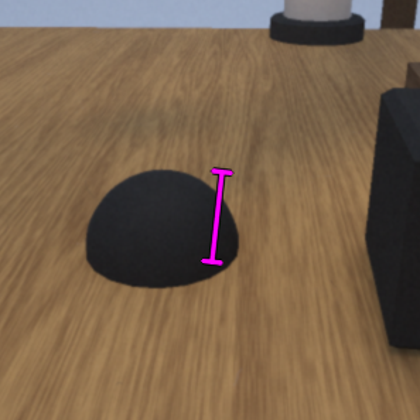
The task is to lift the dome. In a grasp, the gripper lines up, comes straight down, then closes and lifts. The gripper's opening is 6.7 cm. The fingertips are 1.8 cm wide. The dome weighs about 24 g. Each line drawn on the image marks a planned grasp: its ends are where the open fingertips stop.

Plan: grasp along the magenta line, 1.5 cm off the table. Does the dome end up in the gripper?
No.
